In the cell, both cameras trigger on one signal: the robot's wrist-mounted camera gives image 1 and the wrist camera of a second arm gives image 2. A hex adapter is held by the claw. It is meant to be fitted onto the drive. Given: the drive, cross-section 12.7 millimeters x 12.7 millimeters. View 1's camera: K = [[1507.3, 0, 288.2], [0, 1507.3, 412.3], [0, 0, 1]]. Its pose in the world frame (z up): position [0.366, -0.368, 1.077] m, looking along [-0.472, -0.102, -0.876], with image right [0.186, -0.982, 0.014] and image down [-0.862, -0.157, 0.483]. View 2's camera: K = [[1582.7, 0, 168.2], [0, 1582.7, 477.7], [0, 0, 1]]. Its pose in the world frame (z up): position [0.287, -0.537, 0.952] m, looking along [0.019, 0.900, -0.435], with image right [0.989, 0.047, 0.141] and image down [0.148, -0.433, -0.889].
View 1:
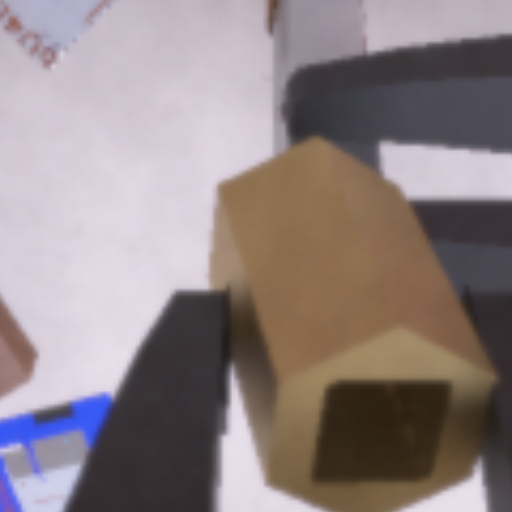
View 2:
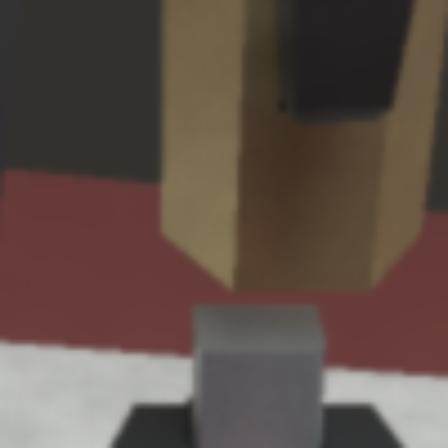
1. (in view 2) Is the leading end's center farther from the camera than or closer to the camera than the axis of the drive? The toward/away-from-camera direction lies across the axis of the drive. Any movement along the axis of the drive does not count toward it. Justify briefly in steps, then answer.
View 2: leading end at (291, 235), drive at (257, 326)
View 1: leading end at (302, 231), drive at (328, 225)
Let g be the gap along the axis, d the offset away from view 2's camera, and s the offset to the right in view 2
s ≈ 3.1 mm
In view 2 it looks 9.0 mm out along the axis: 0.93 g + 0.36 d = 9.0
In view 1 it looks -3.2 mm across the axis (right is positive): -0.96 d + 0.27 s = -3.2
Solving: g = 8.0 mm, d = 4.2 mm
Answer: Farther
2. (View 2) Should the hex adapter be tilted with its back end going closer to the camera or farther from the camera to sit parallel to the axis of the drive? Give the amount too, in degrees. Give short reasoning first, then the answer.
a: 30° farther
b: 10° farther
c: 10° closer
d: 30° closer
Leading end at (291, 235)
10 mm back along its center line: (297, 142)
If it were straight, that would be at (295, 136)
The difference has a component of 4.9 px closer to the camera
At about 2.71 px/mm, that's 4.9 / 2.71 = 1.8 mm
Its back end leans asin(1.8 / 10) = 10° that way, so its leading end points farther from the camera
Answer: b
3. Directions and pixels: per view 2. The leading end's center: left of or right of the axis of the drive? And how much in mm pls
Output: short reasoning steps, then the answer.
Leading end at (291, 235), drive at (257, 326)
Gap along the axis ≈ 8.1 mm
Pushed straight on, it lands at (288, 312)
Its miss has a component of 30.7 px right
Scale that way ≈ 9.96 px/mm
Offset = 30.7 / 9.96 = 3.1 mm
Answer: Right, 3.1 mm
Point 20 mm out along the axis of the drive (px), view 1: (333, 312)
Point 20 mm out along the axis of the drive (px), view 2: (262, 126)
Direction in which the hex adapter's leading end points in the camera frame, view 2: [-0.01, 0.79, 0.61]
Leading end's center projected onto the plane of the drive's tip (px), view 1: (301, 198)
